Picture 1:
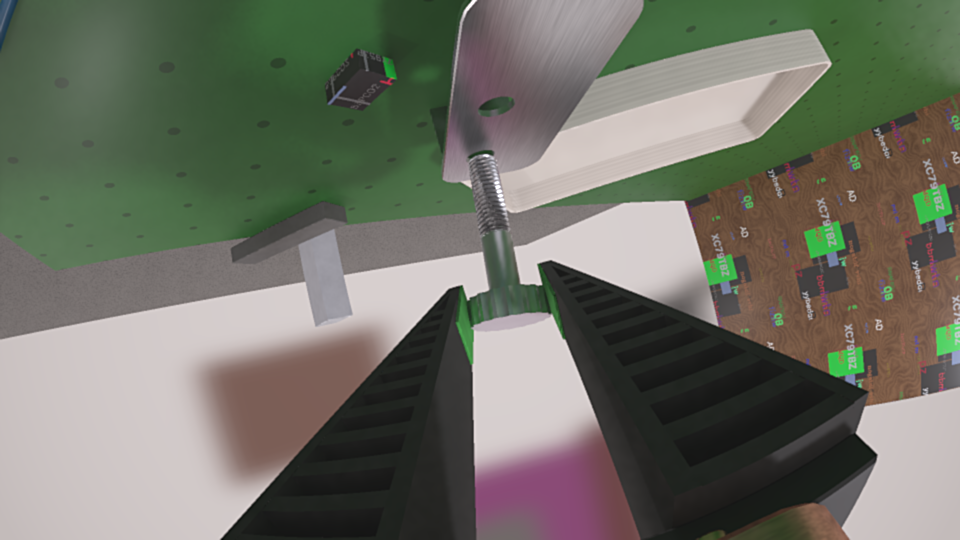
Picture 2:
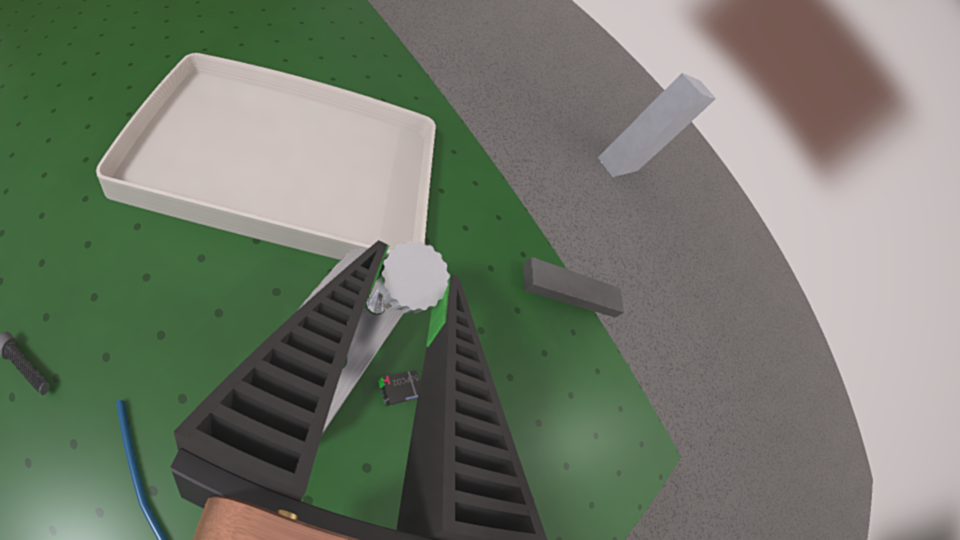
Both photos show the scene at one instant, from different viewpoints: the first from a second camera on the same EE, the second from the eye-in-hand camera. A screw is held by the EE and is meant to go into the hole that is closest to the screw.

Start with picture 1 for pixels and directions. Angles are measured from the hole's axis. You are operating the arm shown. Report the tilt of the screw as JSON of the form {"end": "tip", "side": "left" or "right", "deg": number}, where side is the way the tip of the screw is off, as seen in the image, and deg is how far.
{"end": "tip", "side": "right", "deg": 5}
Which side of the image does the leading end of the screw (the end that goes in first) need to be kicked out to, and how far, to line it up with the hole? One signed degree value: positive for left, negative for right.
5°
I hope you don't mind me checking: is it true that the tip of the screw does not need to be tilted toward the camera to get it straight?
No
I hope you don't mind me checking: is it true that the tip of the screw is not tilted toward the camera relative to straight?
Yes
